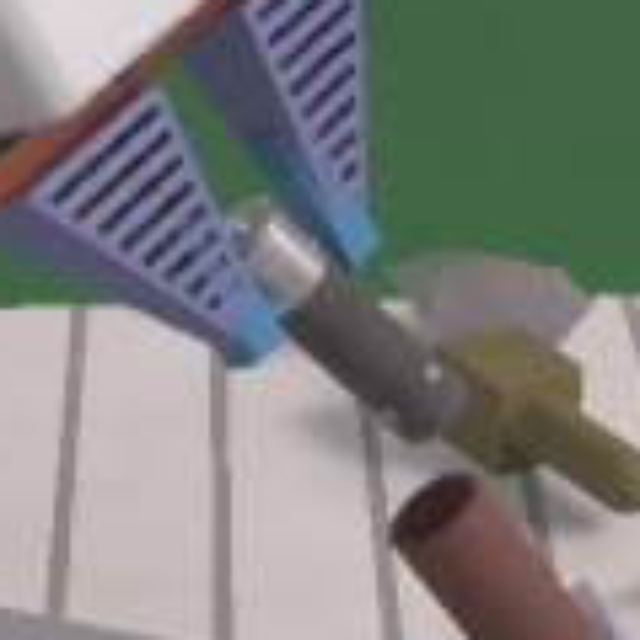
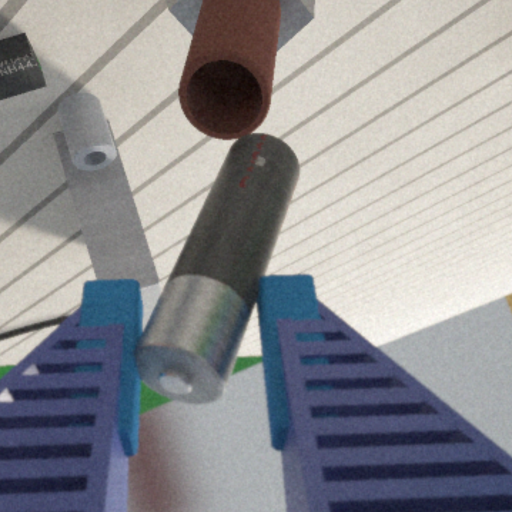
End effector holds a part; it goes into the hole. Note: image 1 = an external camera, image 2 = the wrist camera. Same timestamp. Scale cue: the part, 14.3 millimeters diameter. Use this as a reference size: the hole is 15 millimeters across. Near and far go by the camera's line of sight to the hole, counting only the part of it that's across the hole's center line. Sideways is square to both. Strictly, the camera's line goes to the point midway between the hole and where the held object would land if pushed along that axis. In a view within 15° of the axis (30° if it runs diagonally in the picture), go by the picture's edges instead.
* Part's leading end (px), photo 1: (432, 410)
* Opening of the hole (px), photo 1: (432, 508)
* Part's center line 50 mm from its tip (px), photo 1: (237, 231)
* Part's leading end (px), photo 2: (263, 166)
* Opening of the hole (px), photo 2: (224, 99)
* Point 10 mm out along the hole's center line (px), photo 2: (218, 129)
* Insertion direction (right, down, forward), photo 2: [0.12, -0.83, 0.55]
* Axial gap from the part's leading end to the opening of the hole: 13.5 mm
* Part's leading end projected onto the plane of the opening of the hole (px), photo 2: (268, 124)
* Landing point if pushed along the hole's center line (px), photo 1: (476, 467)

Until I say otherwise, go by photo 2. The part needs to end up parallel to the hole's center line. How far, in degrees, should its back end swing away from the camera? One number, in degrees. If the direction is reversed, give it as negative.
-1

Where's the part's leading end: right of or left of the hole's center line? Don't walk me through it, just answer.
Right

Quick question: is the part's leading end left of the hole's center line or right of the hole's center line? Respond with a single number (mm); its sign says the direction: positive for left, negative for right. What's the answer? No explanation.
-9.5

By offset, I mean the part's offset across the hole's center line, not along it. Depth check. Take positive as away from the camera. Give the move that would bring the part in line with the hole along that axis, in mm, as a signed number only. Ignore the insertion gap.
-3.8

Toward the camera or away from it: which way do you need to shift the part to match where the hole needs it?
Toward
